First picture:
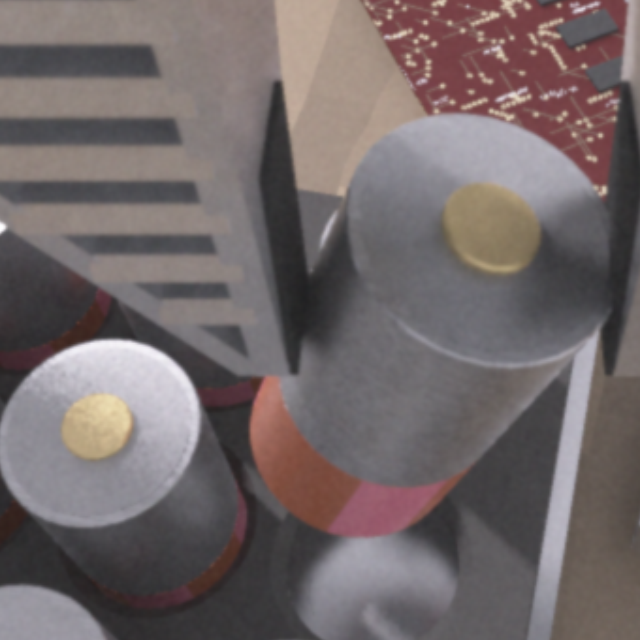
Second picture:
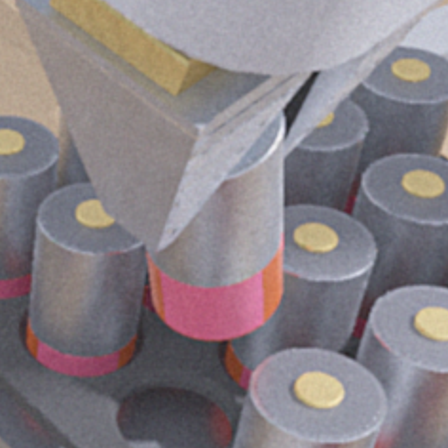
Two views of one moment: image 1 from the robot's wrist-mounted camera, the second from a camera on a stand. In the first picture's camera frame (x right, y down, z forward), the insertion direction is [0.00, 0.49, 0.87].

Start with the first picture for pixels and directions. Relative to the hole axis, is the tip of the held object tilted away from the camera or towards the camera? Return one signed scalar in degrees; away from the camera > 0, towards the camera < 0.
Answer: 4
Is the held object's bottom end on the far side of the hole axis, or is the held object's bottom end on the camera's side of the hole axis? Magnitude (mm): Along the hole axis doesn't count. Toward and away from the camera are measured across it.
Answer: 3.4 mm to the far side
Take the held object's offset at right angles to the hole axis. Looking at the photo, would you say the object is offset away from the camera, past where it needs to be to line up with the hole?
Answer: Yes
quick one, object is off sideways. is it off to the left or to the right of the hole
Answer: to the right
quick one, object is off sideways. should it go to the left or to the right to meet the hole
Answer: to the left
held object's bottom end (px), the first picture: [355, 436]
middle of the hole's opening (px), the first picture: [371, 561]
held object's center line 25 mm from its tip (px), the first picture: [411, 350]
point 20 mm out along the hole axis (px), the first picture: [363, 517]
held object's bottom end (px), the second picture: [216, 288]
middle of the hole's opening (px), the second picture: [175, 415]
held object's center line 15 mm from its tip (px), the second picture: [213, 244]
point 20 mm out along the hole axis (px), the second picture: [188, 351]
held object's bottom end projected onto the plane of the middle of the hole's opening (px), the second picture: [187, 423]
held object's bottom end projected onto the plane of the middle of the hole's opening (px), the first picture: [373, 538]
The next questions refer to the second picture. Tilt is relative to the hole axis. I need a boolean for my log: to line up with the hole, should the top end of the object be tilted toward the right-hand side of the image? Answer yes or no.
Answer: yes
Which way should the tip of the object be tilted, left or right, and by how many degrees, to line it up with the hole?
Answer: Left, 9 degrees
